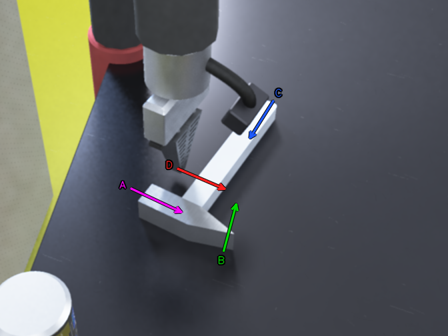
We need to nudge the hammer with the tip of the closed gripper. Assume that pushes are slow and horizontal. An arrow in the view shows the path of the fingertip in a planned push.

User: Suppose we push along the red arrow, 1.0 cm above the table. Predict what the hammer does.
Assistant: It slides, and turns clockwise by about 30° (seen from above).
